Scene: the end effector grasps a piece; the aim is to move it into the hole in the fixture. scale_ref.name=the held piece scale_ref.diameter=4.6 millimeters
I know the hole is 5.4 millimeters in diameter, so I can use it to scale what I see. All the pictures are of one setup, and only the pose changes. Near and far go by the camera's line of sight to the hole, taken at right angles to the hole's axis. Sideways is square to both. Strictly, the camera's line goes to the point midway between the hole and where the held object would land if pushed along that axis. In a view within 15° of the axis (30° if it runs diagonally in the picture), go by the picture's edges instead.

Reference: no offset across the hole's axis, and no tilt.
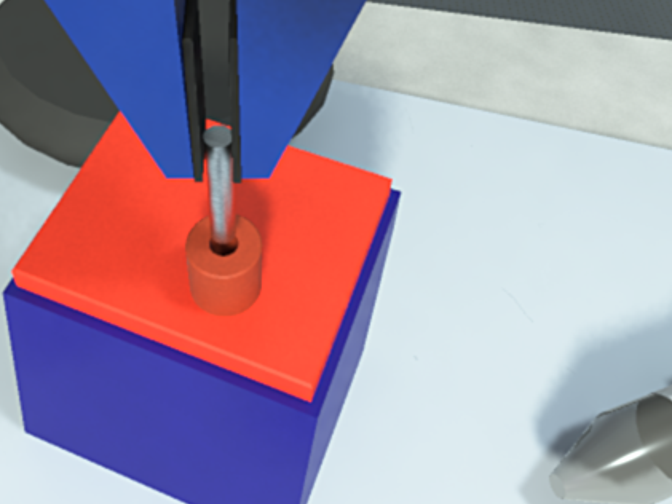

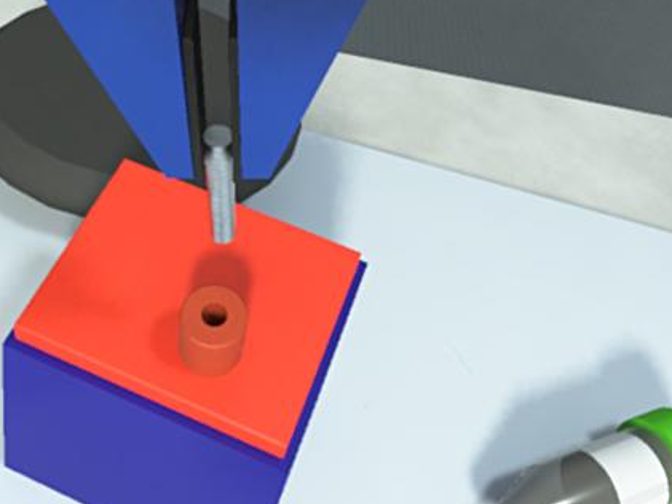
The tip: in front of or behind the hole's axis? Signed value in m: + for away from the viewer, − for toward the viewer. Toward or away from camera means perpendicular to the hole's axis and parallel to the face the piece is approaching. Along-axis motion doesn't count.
+0.001
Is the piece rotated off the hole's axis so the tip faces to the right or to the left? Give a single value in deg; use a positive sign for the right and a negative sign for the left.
+5.3
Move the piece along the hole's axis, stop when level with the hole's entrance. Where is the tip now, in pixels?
(213, 309)
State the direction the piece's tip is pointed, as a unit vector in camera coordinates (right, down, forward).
[-0.01, 0.66, 0.75]

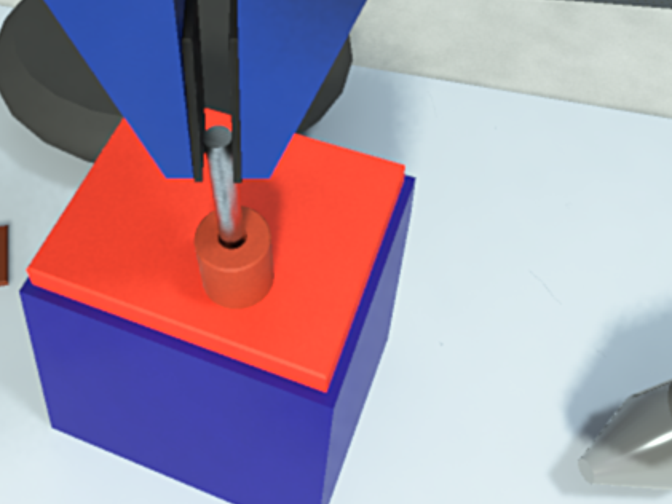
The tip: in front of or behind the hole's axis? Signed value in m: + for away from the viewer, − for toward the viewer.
0.000
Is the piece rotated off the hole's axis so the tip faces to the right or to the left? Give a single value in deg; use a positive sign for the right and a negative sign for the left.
0.0
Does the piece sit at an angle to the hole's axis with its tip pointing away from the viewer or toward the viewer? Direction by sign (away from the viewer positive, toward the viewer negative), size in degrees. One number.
0.0
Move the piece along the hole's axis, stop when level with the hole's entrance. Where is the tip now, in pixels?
(232, 237)
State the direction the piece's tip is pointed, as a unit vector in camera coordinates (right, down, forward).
[0.05, 0.65, 0.76]

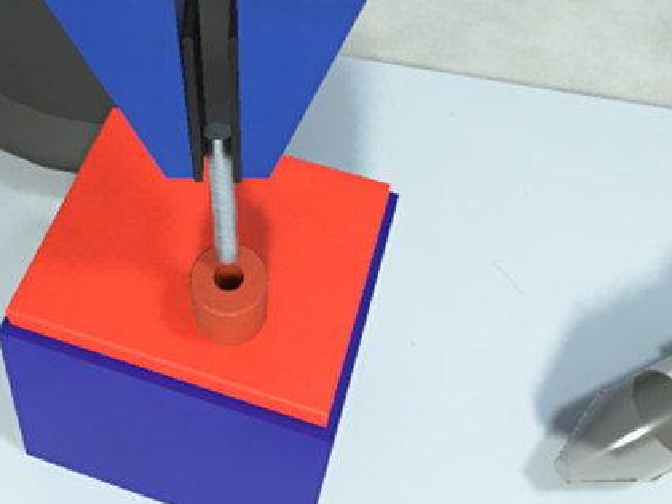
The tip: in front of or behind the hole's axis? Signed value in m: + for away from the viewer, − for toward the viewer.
+0.003
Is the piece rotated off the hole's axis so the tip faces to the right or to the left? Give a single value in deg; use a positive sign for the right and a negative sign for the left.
+1.1
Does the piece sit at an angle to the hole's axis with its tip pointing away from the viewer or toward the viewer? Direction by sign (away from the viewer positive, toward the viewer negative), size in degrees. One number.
-17.2
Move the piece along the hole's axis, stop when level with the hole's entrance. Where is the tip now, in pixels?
(227, 262)
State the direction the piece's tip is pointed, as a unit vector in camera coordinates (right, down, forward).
[0.03, 0.81, 0.59]

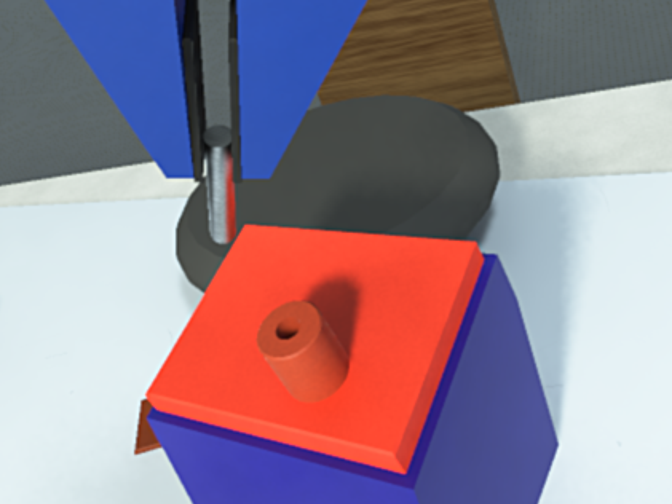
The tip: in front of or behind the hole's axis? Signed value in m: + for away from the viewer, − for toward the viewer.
0.000
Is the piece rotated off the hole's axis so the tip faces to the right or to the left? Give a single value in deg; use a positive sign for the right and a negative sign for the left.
-16.3
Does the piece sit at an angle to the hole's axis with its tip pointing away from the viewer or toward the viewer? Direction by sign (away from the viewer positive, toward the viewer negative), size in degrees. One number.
+24.1
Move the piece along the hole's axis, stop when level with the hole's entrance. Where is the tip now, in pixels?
(287, 328)
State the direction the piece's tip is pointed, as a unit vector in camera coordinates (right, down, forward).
[-0.01, 0.66, 0.75]

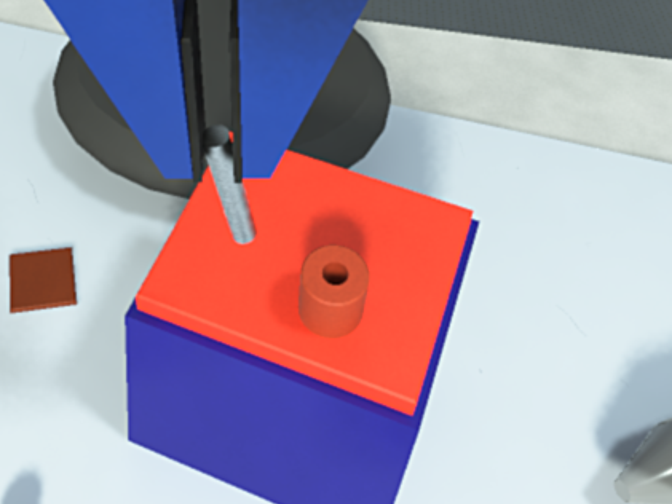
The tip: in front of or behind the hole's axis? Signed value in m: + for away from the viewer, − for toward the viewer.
-0.007
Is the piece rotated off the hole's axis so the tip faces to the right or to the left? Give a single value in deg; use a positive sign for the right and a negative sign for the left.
+9.1
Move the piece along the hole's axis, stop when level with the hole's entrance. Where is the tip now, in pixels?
(245, 297)
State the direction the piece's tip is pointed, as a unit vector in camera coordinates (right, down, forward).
[0.15, 0.66, 0.73]

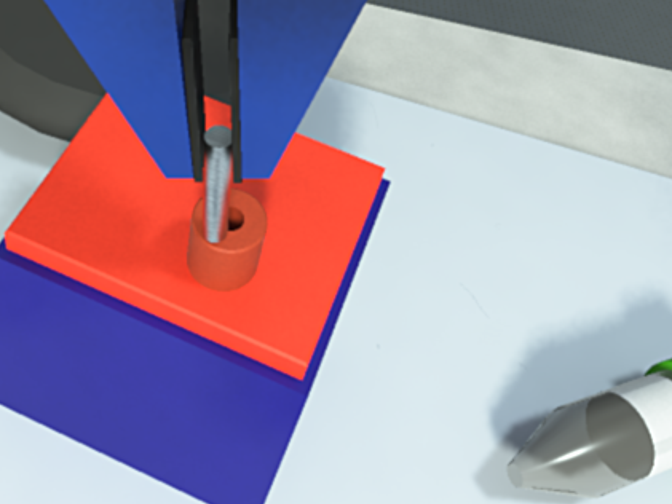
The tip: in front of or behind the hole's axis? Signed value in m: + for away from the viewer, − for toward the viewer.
-0.004
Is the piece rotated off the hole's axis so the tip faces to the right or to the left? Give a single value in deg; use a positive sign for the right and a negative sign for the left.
+3.5
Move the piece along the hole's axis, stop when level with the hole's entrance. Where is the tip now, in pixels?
(214, 234)
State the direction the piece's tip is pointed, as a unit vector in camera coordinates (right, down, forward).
[-0.06, 0.66, 0.75]

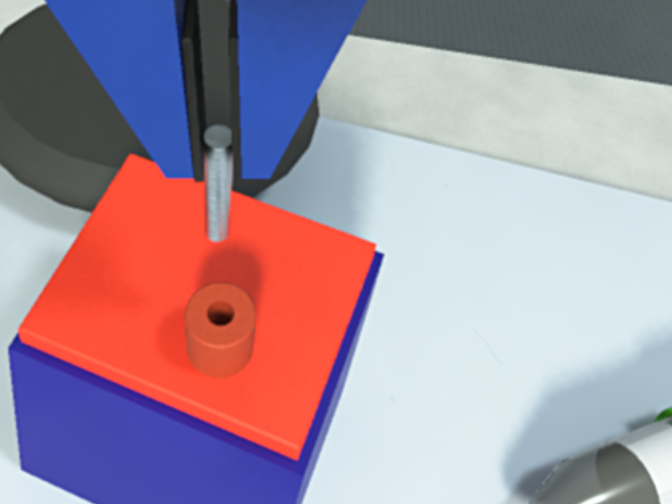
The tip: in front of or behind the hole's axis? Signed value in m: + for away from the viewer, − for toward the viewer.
+0.005
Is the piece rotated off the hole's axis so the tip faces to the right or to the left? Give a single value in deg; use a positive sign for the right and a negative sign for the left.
-0.2
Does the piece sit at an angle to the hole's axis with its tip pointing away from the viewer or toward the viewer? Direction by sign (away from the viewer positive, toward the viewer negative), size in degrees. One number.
+0.1
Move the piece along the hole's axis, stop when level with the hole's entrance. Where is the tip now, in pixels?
(216, 291)
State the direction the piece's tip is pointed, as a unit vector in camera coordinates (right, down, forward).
[-0.05, 0.65, 0.76]
